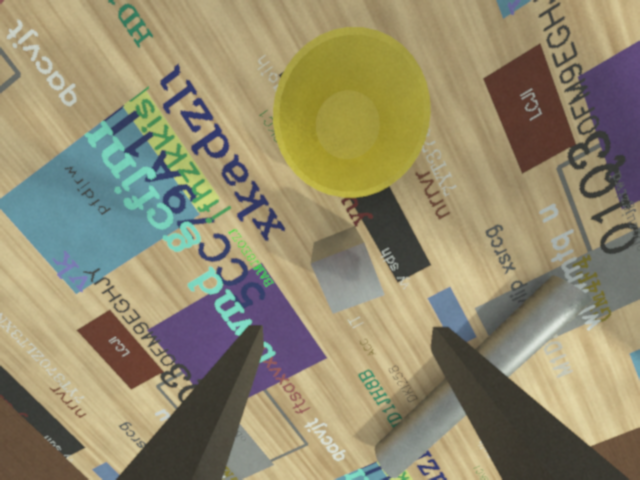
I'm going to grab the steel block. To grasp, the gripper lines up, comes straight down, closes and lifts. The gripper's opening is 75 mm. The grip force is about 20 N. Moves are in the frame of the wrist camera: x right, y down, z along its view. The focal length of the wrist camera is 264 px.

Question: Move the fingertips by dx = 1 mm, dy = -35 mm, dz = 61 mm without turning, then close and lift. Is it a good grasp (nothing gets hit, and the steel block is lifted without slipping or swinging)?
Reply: Yes.

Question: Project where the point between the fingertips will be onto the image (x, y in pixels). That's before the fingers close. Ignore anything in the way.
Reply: (339, 252)
